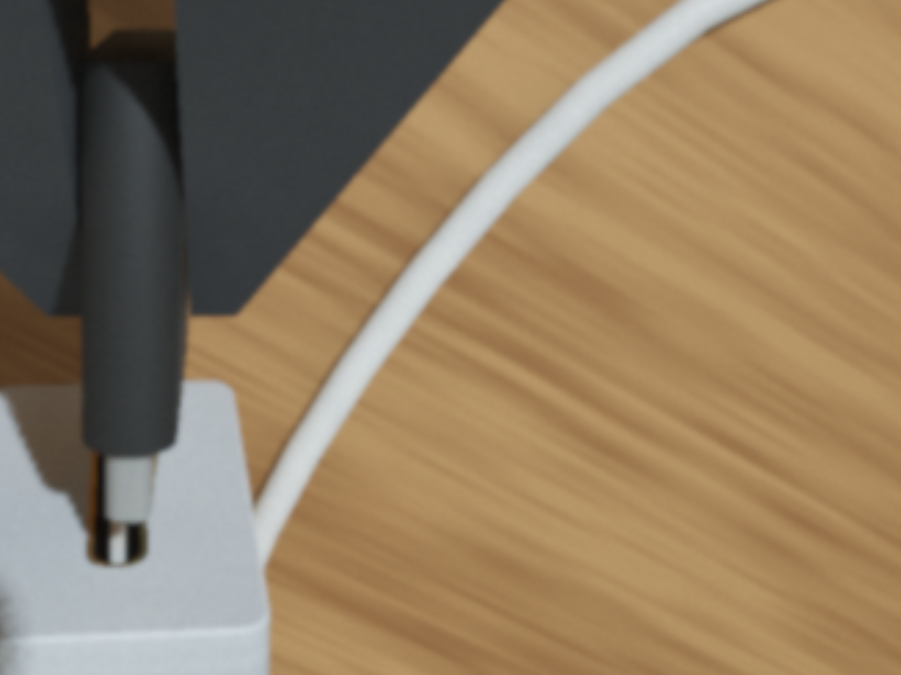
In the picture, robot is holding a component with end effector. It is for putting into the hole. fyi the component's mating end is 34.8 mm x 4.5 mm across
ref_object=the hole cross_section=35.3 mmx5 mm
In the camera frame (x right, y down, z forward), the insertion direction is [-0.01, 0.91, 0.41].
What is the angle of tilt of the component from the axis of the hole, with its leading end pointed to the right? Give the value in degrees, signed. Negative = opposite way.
-2
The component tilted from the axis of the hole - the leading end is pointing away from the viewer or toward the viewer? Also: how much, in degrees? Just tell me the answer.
Toward, 6°
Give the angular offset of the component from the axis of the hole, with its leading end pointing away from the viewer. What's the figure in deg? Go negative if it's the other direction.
-6
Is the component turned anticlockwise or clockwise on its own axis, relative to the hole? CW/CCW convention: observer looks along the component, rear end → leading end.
Clockwise
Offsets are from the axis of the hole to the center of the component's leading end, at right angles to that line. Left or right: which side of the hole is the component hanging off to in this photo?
right
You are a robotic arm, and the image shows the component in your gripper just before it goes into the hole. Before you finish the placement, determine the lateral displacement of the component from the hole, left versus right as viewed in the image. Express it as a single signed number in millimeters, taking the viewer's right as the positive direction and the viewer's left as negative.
+2.5 mm
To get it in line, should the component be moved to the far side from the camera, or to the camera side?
To the far side from the camera, 3.6 mm.
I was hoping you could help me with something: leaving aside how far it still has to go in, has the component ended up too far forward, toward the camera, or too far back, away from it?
forward
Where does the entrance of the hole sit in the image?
[118, 473]
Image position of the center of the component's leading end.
[139, 450]
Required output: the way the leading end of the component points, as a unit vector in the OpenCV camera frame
[-0.03, 0.95, 0.32]
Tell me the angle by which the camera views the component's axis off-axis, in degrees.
66°
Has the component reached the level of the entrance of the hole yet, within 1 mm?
No
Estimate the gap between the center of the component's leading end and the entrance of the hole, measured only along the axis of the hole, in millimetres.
5.0 mm
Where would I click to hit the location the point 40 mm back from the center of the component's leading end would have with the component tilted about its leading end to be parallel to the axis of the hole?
[129, 93]
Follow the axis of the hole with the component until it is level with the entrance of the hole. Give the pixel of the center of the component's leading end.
[140, 489]
